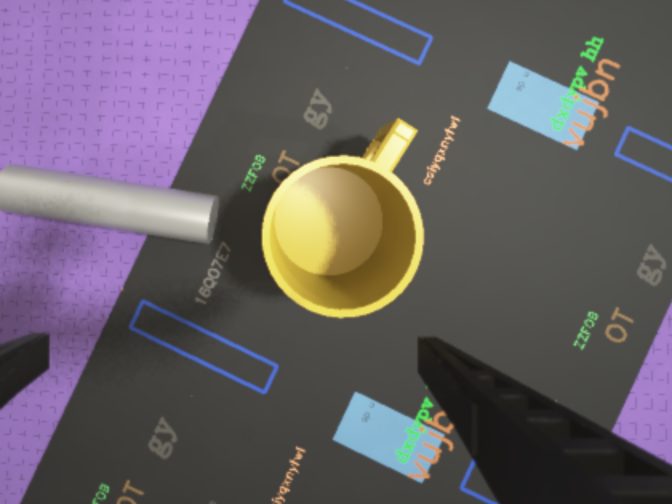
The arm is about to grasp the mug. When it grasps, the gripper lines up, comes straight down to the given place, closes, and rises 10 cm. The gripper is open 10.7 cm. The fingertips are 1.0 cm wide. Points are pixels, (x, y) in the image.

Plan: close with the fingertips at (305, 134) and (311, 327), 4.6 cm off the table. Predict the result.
It's held firmly, and lifts cleanly.
